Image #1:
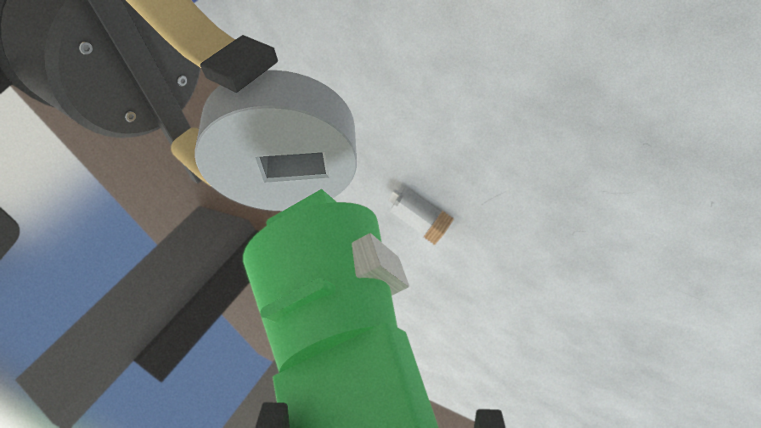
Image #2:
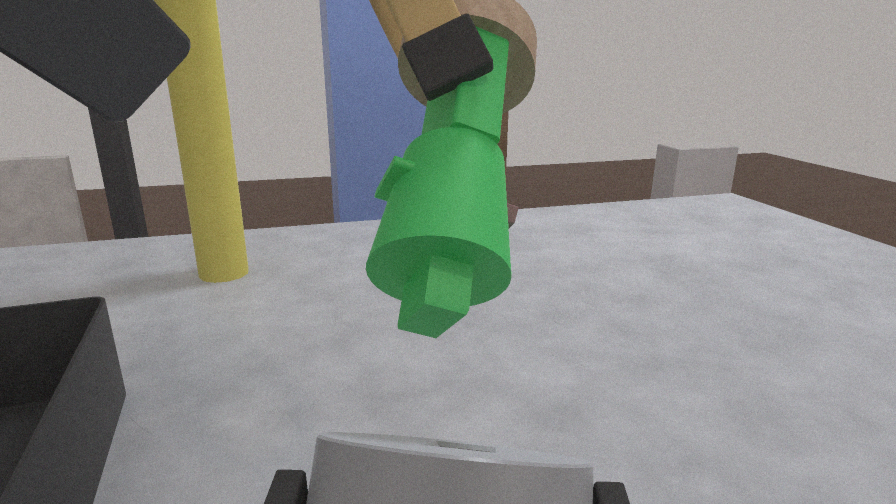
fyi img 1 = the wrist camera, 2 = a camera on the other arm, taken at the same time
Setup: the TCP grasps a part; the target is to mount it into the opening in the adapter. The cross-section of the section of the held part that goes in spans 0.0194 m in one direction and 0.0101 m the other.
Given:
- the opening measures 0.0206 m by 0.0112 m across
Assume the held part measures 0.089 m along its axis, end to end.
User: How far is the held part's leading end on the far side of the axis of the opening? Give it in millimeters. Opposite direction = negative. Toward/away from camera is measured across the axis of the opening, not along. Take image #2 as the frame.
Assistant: 6.1
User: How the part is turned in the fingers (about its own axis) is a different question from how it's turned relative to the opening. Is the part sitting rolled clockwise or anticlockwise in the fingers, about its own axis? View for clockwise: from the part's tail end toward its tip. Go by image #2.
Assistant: Anticlockwise
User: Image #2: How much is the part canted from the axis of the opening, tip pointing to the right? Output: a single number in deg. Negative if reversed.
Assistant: -1.2
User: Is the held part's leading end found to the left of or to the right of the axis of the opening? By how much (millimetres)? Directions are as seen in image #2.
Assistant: 9.3 mm left
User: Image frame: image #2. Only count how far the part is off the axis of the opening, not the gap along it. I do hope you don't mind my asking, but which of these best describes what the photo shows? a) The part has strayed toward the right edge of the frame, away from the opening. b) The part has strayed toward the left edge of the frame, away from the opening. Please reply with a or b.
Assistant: b
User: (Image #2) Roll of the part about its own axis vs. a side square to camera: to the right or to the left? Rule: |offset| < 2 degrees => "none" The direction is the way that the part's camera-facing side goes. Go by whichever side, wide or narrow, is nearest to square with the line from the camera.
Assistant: Right
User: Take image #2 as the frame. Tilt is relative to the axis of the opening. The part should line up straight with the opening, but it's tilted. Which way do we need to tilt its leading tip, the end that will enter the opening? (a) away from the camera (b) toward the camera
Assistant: a
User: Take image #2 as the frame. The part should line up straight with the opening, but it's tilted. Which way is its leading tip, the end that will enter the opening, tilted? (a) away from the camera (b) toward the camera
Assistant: b
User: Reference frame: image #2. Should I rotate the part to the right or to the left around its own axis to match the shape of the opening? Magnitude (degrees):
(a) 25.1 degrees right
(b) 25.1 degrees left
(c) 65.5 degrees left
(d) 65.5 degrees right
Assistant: b
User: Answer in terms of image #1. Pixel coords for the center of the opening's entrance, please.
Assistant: (293,167)
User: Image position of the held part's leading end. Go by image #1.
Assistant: (303,211)
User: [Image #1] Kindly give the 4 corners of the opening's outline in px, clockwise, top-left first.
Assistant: (258,158), (322,154), (326,176), (266,180)
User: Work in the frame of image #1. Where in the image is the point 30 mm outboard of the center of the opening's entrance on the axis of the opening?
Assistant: (290,244)
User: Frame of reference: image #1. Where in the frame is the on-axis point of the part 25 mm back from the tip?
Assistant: (322,286)
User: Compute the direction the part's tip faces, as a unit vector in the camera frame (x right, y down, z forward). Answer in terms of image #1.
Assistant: [-0.29, -0.79, 0.55]
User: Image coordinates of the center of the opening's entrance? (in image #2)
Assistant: (462,446)
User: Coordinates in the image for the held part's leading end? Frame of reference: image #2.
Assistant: (430,322)
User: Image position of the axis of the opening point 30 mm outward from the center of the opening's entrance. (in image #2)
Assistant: (475,300)
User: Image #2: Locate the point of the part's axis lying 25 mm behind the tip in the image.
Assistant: (444,226)
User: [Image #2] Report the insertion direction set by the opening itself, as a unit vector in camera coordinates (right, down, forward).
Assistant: [-0.10, 0.96, -0.27]
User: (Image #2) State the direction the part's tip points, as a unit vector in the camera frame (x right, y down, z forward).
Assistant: [-0.12, 0.87, -0.47]
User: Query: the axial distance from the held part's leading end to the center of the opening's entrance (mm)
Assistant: 25.2
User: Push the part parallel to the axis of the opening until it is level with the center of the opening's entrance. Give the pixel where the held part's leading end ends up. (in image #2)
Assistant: (417,440)
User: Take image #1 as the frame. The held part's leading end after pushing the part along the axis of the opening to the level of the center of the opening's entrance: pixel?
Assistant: (304,146)
